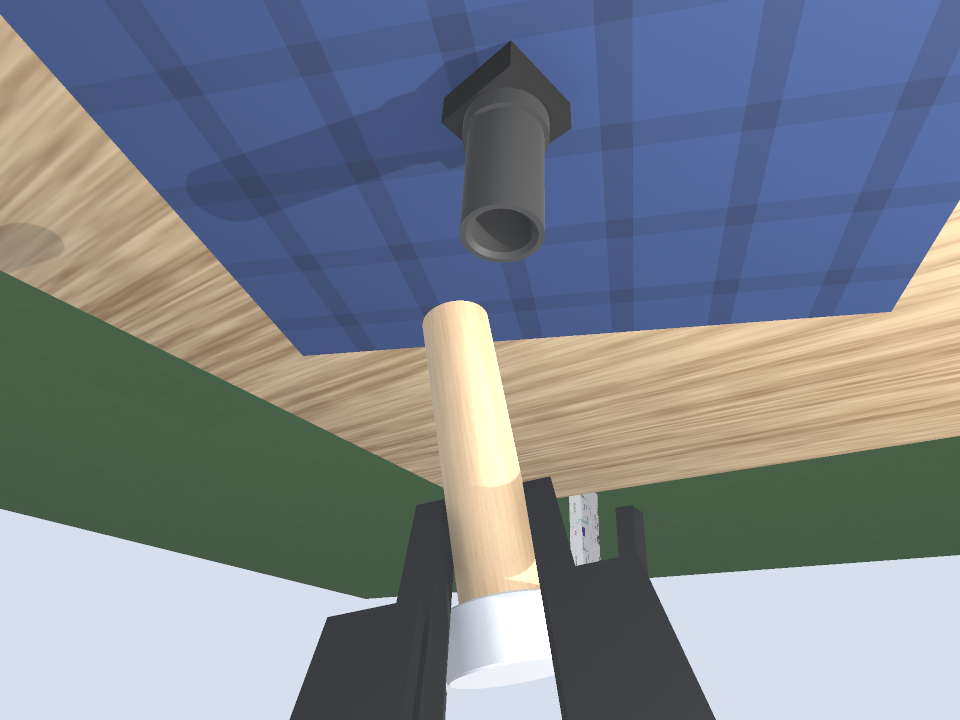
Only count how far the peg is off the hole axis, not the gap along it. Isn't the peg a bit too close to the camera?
Yes
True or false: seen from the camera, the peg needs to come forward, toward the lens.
False
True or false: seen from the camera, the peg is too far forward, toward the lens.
True
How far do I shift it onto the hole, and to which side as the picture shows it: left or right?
13.6 mm to the right
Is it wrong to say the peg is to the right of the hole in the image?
Yes
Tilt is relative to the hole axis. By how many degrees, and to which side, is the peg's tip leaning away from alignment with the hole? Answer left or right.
11 degrees, left
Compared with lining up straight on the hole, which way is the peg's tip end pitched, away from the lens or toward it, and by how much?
Away from the lens, 6°
